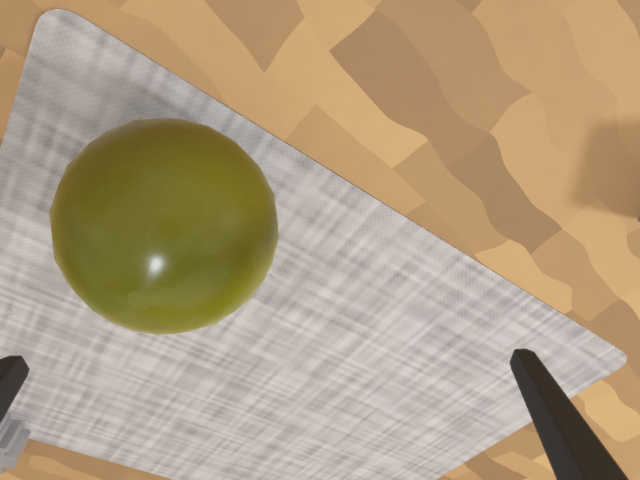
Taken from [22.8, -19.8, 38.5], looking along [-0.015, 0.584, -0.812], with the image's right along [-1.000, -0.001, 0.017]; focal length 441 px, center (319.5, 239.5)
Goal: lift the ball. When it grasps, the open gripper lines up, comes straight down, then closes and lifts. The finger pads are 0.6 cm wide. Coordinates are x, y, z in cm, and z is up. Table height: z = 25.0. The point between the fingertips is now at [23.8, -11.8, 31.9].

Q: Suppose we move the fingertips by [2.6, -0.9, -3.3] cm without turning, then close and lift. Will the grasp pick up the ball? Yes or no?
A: Yes
